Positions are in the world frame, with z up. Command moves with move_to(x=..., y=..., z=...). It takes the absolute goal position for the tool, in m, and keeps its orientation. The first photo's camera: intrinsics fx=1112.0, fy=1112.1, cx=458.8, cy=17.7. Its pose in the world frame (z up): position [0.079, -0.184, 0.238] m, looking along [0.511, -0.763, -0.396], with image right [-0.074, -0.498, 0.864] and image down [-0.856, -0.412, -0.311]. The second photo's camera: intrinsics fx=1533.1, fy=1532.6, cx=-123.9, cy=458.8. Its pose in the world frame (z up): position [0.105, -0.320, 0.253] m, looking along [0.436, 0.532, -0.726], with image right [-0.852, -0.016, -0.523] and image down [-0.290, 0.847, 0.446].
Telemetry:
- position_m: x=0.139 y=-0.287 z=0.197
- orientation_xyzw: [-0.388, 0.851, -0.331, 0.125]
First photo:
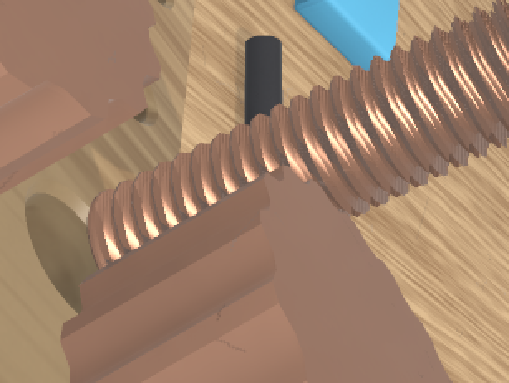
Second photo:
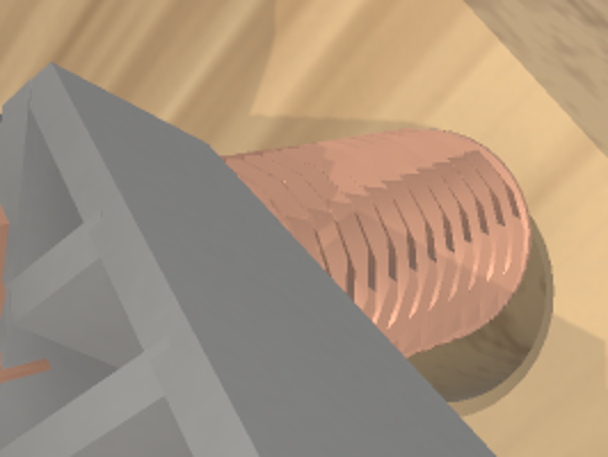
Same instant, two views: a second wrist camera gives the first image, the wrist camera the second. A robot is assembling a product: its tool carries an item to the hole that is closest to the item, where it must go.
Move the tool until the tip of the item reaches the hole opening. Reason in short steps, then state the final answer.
Now at x=0.139 y=-0.287 z=0.197
Move by x=-0.001 y=0.005 z=-0.002
x: 0.139 - 0.001 = 0.138
y: -0.287 + 0.005 = -0.282
z: 0.197 - 0.002 = 0.195
Final answer: move_to(x=0.138, y=-0.282, z=0.195)
